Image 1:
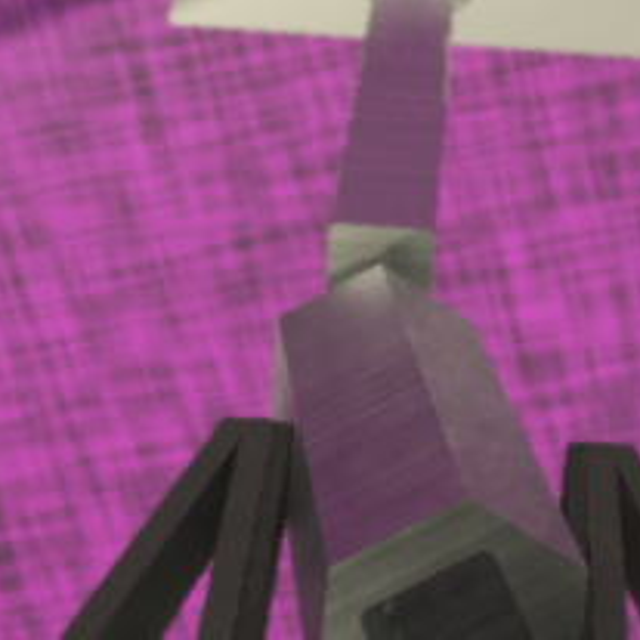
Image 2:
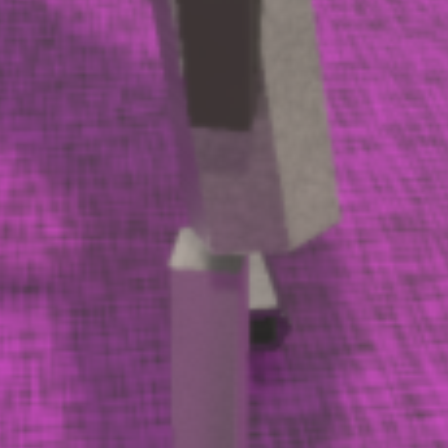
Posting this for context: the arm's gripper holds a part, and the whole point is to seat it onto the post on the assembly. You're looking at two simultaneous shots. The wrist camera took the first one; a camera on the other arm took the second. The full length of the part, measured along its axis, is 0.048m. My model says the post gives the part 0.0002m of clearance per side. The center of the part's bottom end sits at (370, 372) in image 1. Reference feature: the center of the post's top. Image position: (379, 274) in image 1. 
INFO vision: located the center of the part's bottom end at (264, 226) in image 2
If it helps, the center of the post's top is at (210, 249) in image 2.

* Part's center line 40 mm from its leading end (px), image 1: (435, 584)
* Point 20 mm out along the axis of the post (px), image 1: (364, 396)
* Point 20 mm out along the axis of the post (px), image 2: (210, 121)
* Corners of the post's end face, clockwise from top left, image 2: (182, 226), (251, 233), (240, 274), (168, 266)
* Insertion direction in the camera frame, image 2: [0.00, 0.84, 0.54]
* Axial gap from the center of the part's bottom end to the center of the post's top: 4.7 mm
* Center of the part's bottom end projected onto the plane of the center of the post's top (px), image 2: (264, 255)
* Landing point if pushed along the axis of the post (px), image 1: (374, 344)
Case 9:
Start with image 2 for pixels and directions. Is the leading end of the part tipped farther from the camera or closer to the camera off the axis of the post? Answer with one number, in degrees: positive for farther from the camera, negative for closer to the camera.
-11
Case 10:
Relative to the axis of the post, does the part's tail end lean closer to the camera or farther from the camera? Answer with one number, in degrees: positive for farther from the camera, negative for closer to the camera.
11
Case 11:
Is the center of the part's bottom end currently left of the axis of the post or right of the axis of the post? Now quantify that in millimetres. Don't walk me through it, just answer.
Right, 7.1 mm
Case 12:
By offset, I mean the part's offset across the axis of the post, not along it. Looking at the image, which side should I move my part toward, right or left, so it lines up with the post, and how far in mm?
Left, 7.1 mm
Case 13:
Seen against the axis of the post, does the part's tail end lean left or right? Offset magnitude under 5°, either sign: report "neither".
Left
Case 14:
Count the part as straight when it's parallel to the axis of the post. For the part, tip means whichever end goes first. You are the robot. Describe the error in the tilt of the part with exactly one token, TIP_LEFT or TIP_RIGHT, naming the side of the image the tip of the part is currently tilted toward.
TIP_RIGHT
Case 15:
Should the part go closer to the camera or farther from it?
Farther
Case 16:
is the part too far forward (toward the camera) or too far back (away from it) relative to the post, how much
too far forward, 1.2 mm
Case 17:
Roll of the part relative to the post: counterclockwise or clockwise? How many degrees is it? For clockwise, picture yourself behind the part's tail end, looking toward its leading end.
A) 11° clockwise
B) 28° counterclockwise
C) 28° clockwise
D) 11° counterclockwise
B
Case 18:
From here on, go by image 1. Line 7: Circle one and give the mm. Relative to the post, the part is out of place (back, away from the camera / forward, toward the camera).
Back, away from the camera, 7.2 mm
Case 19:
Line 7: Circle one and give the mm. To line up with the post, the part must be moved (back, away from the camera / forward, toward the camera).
Forward, toward the camera, 7.2 mm
